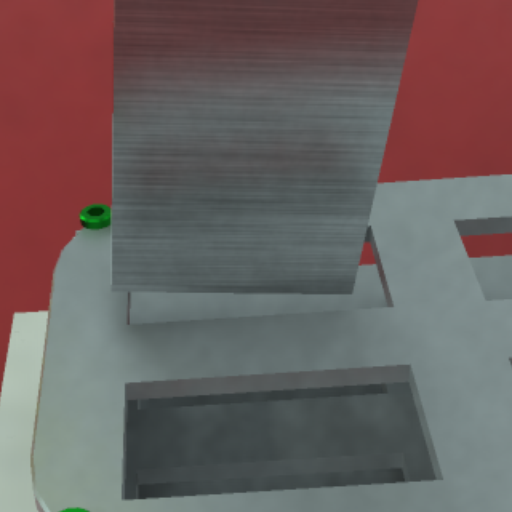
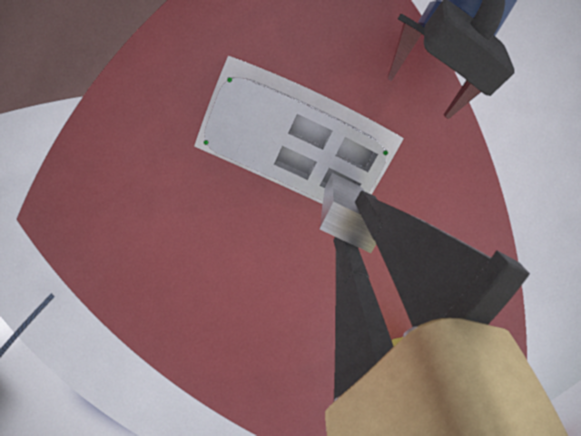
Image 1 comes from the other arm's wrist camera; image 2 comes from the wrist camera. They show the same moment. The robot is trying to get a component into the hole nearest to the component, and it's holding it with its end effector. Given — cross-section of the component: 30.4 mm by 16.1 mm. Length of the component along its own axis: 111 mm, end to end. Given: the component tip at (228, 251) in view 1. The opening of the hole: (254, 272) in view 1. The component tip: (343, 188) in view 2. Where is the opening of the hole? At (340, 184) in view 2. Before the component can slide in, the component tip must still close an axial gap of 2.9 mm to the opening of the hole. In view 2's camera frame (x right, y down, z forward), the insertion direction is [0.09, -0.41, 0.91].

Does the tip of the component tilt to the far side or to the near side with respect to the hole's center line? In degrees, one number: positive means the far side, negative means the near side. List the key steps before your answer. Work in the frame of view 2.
If it were straight, the component would be seen about 21° from end-on
It's seen about 11° from end-on
Its back end leans 21 - 11 = 10° to the near side, so its tip points to the far side
Final answer: +10
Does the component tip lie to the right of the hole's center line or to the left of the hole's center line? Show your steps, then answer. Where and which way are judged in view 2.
Tip at (343, 188), hole at (340, 184)
Gap along the axis ≈ 2.9 mm
Pushed straight in, it lands at (343, 187)
Its miss has a component of 2.0 px right
Scale that way ≈ 1.11 px/mm
Offset = 2.0 / 1.11 = 1.8 mm
Final answer: right
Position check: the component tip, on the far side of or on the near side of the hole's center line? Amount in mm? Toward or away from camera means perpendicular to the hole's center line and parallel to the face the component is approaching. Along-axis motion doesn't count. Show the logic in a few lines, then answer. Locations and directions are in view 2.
View 2: tip at (343, 188), hole at (340, 184)
View 1: tip at (228, 251), hole at (254, 272)
Let g be the gap along the axis, d the offset away from view 2's camera, and s the offset to the right in view 2
s ≈ 1.8 mm
In view 2 it looks 3.8 mm out along the axis: 0.34 g + 0.94 d - 0.01 s = 3.8
In view 1 it looks 2.9 mm out along the axis: 0.83 g + 0.4 d - 0.4 s = 2.9
Solving: g = 2.9 mm, d = 3.0 mm
Final answer: far side, 3.0 mm
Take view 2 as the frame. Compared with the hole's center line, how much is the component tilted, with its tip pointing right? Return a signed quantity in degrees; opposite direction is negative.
0
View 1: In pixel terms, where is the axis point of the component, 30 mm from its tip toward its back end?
(251, 43)
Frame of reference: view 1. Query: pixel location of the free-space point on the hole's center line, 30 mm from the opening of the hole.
(248, 54)
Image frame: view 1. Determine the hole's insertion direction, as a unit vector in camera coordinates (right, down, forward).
[0.06, 0.76, 0.64]
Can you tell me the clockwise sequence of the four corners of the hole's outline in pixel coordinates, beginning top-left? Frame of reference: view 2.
(328, 167), (361, 183), (351, 201), (319, 185)
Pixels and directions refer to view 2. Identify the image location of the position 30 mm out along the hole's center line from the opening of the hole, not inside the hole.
(343, 197)
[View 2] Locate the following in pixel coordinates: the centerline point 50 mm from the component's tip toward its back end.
(346, 201)
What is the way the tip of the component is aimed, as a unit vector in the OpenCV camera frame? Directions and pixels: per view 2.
[0.15, -0.25, 0.96]
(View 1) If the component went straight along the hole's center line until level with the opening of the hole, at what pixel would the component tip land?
(229, 270)
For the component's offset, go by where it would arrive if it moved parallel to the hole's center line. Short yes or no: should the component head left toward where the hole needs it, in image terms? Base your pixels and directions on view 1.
No
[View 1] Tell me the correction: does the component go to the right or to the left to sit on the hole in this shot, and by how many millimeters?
To the right, 3.4 millimeters
